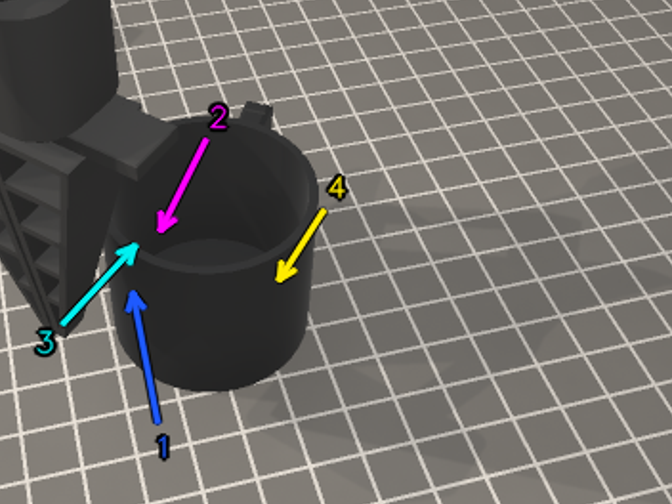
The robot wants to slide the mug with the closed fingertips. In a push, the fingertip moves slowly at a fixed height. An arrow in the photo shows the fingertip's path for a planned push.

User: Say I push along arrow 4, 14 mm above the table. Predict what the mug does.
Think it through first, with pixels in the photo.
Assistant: The push goes from (323, 211) to (279, 279).
In the photo, it goes mostly down.
The center of mass is at (214, 255). Projected to the push's height, it's at (215, 280).
The push's line passes right of the center of mass.
Pushing down, right of the center of mass, turns it clockwise.
Answer: It slides, and turns clockwise by about 10° (seen from above).
